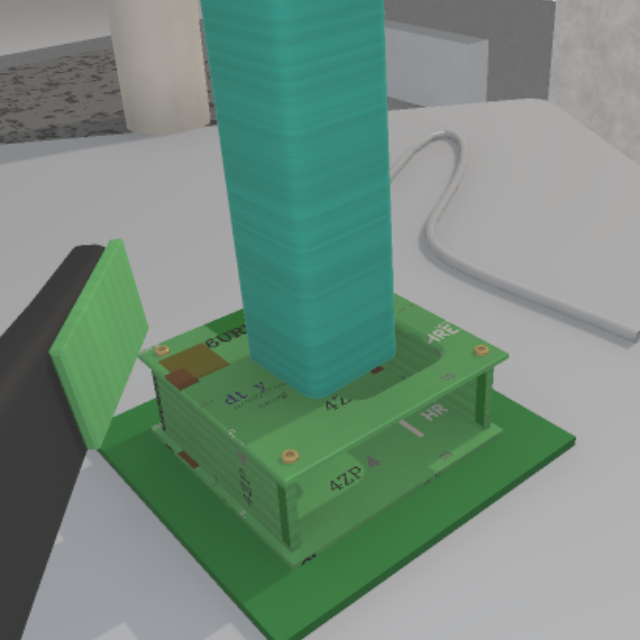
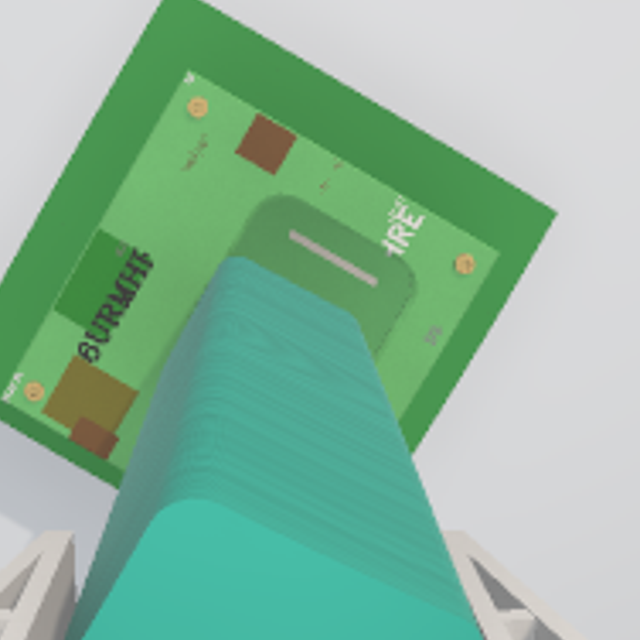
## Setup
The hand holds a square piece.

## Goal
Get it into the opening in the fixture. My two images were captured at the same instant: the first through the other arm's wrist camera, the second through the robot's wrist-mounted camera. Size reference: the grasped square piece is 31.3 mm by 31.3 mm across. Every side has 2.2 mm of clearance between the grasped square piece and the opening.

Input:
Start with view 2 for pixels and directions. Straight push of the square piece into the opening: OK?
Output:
No. Roll the square piece 2 degrees clockwise, as seen from its tail end. Move the square piece 8.5 mm right and 8.5 mm up in the image. Then guide it straight in.
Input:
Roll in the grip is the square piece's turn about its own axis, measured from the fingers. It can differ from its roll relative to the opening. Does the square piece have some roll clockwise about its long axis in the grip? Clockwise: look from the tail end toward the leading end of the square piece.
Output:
Yes
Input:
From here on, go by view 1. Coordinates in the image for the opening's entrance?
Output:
[361, 350]
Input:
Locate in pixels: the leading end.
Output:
[322, 353]
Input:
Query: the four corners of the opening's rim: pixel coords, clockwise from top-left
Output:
[274, 348], [367, 305], [450, 352], [354, 404]
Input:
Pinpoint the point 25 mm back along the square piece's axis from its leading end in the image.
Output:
[315, 275]
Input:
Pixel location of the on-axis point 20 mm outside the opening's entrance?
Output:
[359, 289]
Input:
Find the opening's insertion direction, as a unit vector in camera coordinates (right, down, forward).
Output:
[0.03, 0.87, 0.49]
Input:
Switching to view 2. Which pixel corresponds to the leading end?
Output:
[260, 353]
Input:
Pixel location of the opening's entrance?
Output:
[302, 309]
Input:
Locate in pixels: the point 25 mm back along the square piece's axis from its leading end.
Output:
[259, 387]
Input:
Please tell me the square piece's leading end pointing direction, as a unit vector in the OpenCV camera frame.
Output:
[0.03, -0.03, 1.00]
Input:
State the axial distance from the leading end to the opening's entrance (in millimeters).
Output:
2.7 mm
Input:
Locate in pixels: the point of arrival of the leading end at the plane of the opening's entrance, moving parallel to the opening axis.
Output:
[260, 351]
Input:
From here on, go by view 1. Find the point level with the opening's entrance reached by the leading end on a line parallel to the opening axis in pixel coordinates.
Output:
[323, 361]
